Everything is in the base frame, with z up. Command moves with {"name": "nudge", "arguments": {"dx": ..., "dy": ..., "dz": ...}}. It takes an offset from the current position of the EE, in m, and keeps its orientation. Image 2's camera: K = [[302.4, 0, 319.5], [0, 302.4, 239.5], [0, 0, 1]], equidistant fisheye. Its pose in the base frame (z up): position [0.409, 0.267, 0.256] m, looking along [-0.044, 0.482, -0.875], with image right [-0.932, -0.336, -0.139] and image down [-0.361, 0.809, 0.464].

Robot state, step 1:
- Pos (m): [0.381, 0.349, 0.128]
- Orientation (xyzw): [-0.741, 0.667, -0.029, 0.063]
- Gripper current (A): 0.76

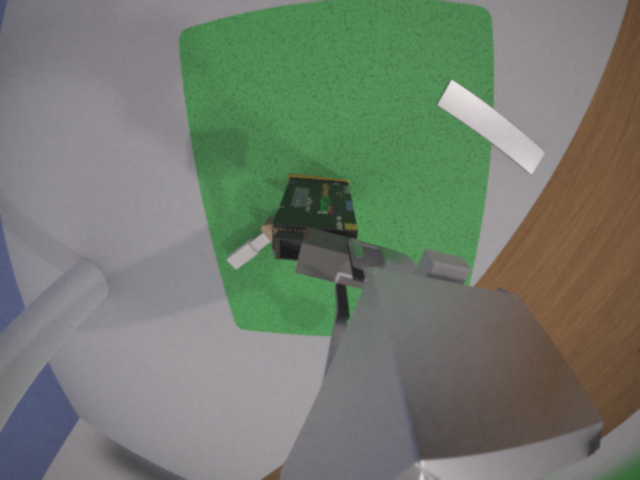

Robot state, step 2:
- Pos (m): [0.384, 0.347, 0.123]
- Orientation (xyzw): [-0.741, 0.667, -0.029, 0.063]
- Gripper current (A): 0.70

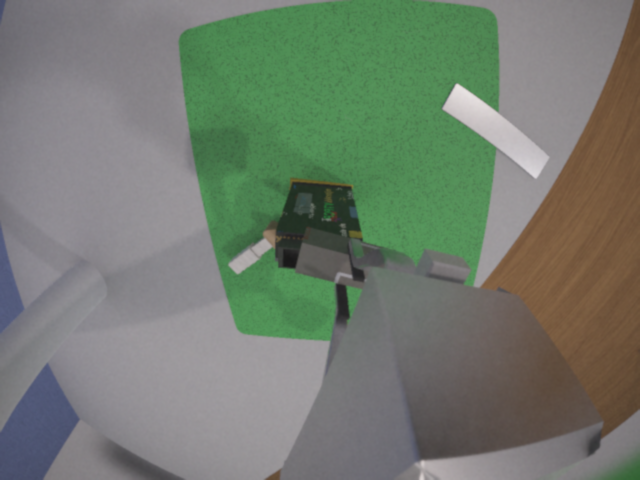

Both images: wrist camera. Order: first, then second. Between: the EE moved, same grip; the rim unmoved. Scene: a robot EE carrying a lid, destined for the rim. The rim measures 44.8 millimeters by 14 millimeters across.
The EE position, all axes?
[0.384, 0.347, 0.123]
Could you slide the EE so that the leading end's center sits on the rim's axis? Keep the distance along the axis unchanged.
{"name": "nudge", "arguments": {"dx": 0.013, "dy": 0.013, "dz": 0.002}}
